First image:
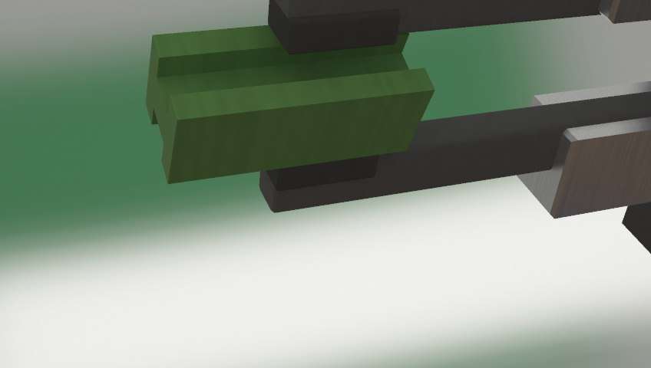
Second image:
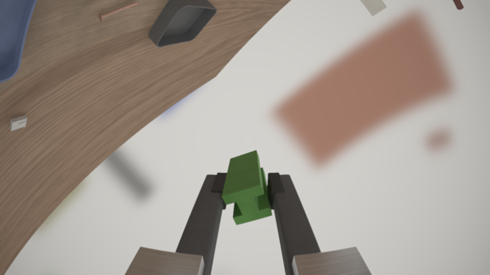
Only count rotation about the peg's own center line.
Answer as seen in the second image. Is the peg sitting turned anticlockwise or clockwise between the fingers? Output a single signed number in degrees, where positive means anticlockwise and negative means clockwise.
20

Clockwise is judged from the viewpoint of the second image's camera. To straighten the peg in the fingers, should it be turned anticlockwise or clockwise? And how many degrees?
20 deg clockwise

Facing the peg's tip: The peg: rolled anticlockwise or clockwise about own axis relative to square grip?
clockwise
